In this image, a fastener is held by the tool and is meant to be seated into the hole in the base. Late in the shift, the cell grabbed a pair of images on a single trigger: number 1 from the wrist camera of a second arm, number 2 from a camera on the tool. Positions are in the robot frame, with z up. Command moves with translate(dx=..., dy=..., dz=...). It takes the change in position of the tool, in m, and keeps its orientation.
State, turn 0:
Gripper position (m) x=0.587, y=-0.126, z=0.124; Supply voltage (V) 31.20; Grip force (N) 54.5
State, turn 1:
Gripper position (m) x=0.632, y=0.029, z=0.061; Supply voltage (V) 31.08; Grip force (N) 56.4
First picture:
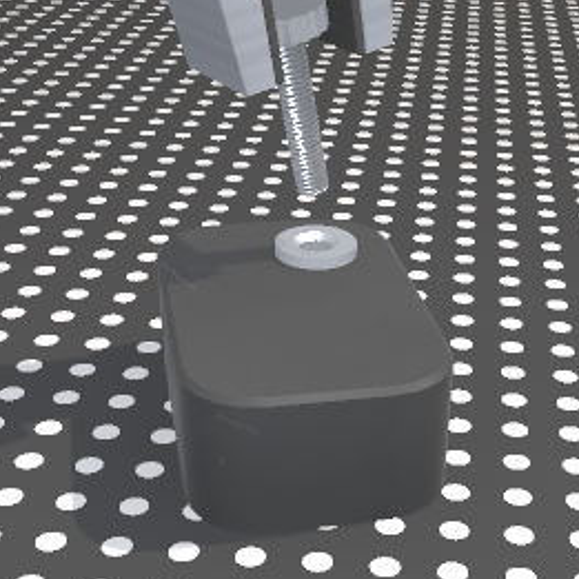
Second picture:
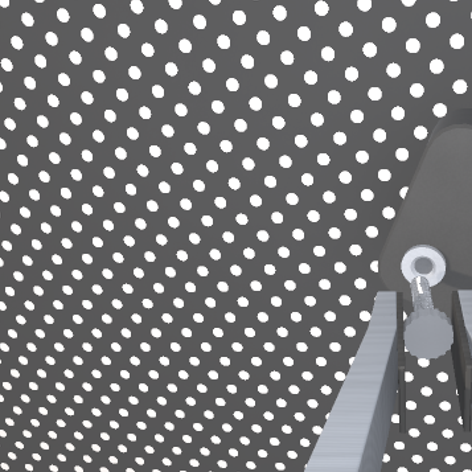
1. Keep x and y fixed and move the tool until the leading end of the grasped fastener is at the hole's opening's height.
translate(dx=0.000, dy=0.000, dz=-0.010)
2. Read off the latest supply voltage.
31.08 V
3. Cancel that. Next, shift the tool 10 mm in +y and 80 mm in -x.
translate(dx=-0.080, dy=0.010, dz=0.000)
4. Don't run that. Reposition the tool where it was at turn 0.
translate(dx=-0.045, dy=-0.155, dz=0.063)
